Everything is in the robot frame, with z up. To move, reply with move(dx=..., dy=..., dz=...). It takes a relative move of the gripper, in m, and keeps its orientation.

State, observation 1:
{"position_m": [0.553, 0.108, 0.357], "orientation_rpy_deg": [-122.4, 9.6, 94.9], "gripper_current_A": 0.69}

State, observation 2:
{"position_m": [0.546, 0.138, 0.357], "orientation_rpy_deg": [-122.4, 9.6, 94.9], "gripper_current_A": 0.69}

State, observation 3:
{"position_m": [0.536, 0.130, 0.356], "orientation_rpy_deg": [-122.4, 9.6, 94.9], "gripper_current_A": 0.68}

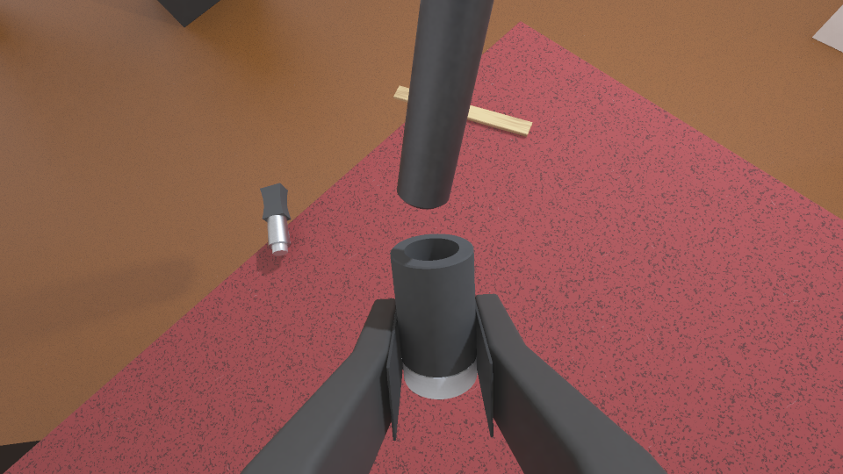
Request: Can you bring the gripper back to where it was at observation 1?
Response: move(dx=0.017, dy=-0.022, dz=0.001)
